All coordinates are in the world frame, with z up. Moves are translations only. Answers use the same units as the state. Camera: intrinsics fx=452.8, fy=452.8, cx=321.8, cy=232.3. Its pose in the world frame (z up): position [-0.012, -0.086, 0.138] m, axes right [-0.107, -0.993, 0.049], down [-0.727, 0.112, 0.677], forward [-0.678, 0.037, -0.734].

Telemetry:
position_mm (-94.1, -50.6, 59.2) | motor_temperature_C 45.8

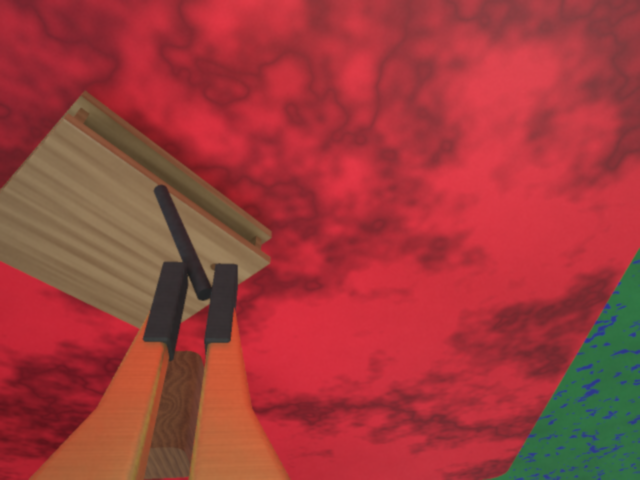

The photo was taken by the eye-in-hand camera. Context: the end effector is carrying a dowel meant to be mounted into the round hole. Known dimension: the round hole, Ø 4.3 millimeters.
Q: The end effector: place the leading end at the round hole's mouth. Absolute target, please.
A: (-137.3, -55.2, 52.4)
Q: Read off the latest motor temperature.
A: 45.8 C
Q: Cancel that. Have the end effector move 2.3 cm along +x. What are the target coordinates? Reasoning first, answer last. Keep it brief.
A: Now at (-94.1, -50.6, 59.2)
Move by (23.0, 0.0, 0.0)
x: -94.1 + 23.0 = -71.1
y: -50.6 + 0.0 = -50.6
z: 59.2 + 0.0 = 59.2
Answer: (-71.1, -50.6, 59.2)
